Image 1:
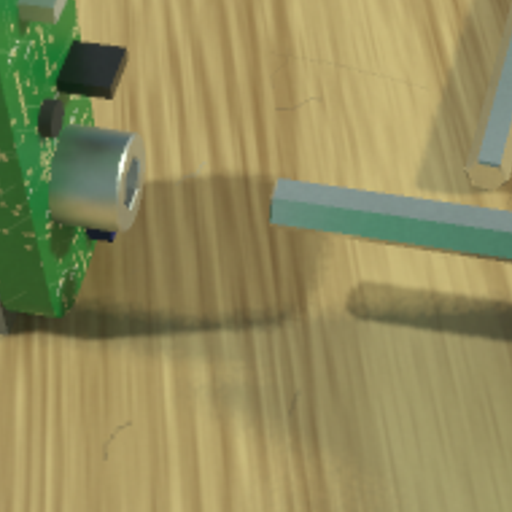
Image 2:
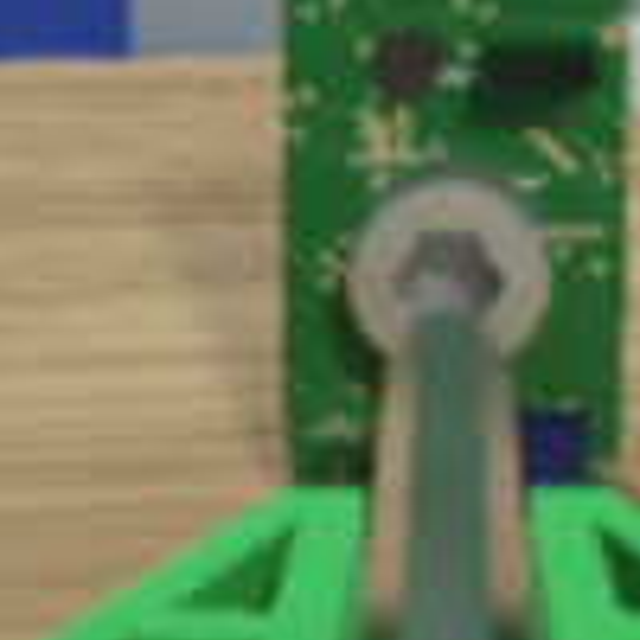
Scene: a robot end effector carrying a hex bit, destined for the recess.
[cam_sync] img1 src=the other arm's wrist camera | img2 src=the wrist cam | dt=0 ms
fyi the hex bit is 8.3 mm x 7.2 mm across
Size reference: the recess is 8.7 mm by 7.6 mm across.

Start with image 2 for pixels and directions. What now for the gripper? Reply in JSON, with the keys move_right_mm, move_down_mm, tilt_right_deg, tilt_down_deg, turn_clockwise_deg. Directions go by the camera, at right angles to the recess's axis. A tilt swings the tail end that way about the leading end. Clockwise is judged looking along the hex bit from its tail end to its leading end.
{"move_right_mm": 0.0, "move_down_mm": 0.1, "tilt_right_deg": 0, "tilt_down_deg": 0, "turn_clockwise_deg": 0}

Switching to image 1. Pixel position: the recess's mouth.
(132, 183)

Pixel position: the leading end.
(273, 202)

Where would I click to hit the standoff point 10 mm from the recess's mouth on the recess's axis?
(194, 192)

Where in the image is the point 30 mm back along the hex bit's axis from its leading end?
(465, 230)

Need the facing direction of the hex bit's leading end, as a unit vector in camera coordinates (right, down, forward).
[-0.98, -0.14, 0.11]

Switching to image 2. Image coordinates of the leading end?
(448, 362)

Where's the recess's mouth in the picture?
(449, 281)

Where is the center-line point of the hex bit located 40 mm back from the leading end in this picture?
(446, 592)

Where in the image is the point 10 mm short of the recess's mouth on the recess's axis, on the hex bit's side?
(449, 314)

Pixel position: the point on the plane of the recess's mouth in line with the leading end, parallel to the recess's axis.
(449, 279)

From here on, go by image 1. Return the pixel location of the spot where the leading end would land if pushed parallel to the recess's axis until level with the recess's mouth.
(132, 182)

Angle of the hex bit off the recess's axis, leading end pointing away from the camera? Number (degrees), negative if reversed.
0
